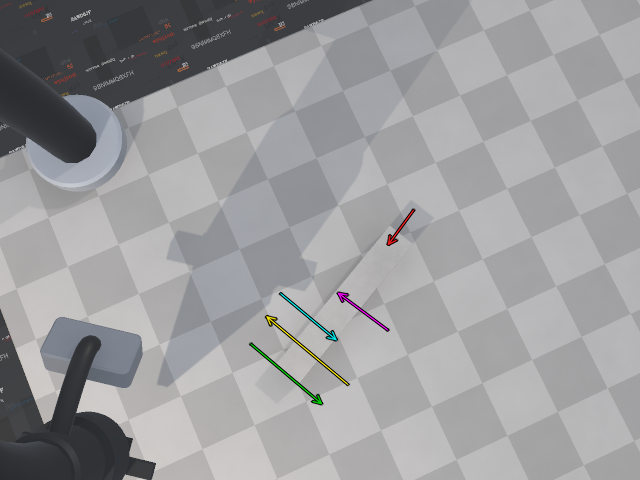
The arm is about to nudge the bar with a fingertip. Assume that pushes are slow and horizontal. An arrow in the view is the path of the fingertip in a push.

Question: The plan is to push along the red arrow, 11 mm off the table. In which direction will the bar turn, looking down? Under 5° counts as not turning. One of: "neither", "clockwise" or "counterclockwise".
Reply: neither
